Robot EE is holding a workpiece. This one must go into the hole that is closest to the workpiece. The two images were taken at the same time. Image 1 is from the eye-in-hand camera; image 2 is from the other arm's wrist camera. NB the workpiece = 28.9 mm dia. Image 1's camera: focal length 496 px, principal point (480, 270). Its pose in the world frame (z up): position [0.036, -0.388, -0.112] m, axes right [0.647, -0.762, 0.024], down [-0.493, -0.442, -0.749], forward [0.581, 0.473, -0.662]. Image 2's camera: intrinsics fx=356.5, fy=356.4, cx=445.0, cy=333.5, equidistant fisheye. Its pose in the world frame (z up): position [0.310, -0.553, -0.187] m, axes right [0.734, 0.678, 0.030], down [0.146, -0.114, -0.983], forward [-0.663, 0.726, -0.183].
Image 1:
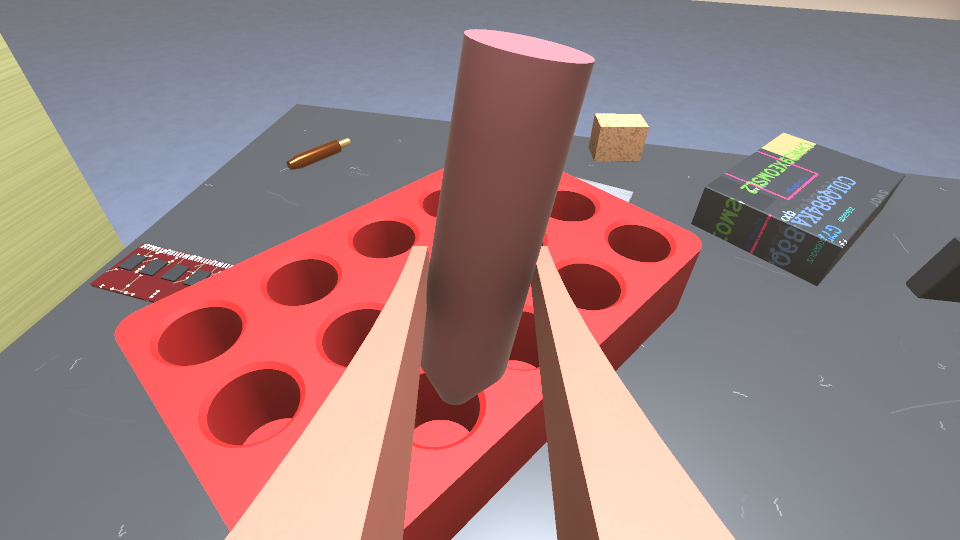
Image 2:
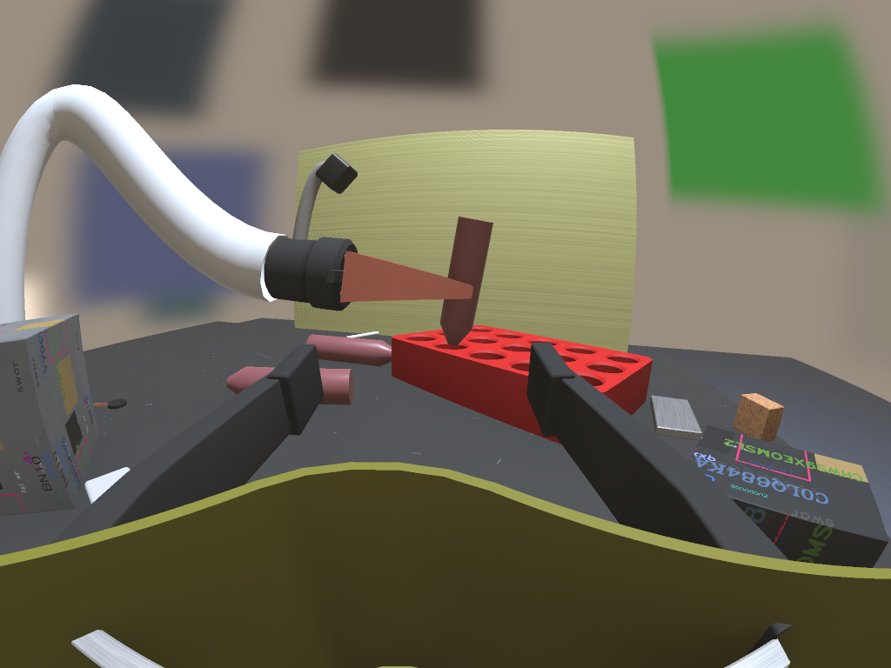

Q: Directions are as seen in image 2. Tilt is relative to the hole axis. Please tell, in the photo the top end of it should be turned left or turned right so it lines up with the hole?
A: left
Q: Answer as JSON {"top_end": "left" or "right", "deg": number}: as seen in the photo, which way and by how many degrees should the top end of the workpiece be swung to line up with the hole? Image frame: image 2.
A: {"top_end": "left", "deg": 8.1}
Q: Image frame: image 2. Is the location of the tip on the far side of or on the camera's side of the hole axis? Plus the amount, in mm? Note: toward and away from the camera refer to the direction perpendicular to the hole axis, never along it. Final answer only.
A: 5.9 mm to the camera's side
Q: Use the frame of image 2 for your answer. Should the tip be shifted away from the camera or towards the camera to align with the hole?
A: away
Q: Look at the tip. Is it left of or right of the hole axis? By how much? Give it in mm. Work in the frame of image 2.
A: 1.7 mm right
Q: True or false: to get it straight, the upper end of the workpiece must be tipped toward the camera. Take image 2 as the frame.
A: False
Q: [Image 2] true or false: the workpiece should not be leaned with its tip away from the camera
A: true
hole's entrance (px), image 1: (436, 403)
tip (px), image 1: (453, 393)
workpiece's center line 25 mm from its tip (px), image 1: (466, 337)
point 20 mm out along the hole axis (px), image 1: (434, 366)
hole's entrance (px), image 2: (450, 345)
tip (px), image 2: (452, 343)
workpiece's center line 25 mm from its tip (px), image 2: (457, 316)
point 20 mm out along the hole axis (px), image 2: (451, 323)
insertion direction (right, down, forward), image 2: [-0.03, 0.98, 0.18]
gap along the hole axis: 3.2 mm
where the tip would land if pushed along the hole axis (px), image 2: (452, 346)
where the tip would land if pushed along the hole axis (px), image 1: (454, 398)
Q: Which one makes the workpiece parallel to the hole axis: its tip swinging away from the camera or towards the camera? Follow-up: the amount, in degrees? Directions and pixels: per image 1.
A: 7.6 degrees away
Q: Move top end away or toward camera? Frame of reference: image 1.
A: toward
